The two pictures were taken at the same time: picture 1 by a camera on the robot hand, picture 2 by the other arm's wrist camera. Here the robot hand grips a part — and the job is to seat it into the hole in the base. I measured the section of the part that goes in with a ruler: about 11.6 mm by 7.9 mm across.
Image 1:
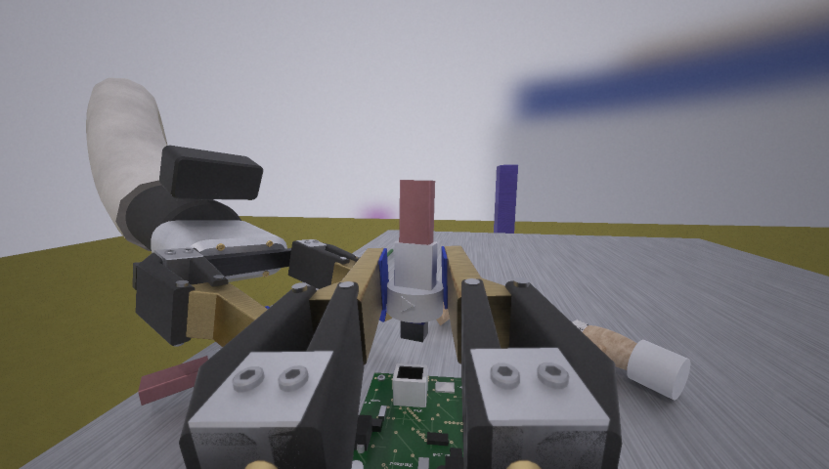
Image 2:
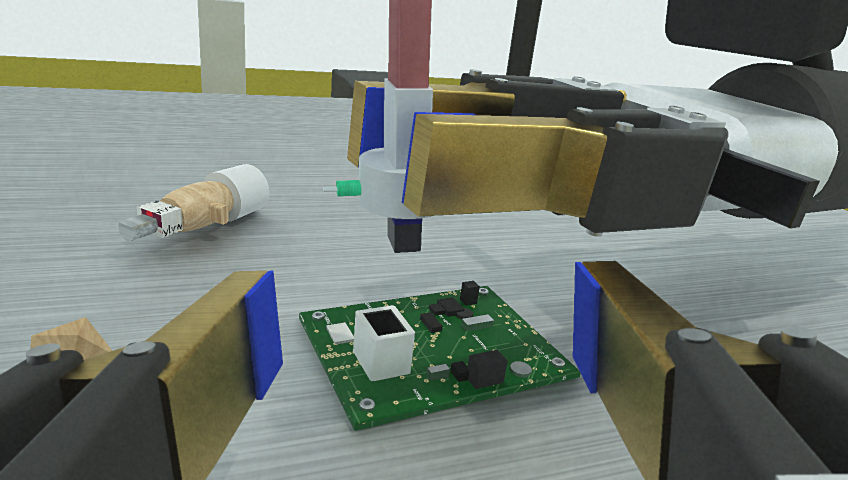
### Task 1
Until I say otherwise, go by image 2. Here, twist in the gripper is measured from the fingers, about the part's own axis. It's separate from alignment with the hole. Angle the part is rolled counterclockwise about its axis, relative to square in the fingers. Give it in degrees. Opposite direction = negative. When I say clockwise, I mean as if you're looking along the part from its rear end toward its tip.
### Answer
-16.6

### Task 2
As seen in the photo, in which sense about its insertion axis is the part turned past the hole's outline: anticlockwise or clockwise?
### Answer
clockwise

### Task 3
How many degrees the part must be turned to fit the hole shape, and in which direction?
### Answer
12.4° counterclockwise

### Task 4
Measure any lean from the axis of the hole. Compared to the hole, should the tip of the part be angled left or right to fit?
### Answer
Left.

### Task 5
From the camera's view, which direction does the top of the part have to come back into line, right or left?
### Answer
Right

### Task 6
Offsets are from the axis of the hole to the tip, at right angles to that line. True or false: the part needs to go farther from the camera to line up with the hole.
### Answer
False

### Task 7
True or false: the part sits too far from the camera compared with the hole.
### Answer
True

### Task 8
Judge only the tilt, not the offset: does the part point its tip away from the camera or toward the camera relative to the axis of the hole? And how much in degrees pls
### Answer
0.1° toward
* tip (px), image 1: (414, 336)
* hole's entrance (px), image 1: (410, 372)
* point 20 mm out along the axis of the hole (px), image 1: (409, 338)
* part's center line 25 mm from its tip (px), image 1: (415, 287)
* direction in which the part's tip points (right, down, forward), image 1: [-0.02, 0.99, 0.15]
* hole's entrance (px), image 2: (384, 322)
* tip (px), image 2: (403, 244)
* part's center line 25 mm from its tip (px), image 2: (405, 163)
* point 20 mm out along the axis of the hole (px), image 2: (389, 263)
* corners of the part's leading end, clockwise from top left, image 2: (388, 237), (412, 236), (420, 251), (394, 253)
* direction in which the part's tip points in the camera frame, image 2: [-0.04, 0.91, 0.40]
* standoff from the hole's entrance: 24.4 mm
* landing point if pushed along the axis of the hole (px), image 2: (397, 314)
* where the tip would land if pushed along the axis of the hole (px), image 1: (414, 380)
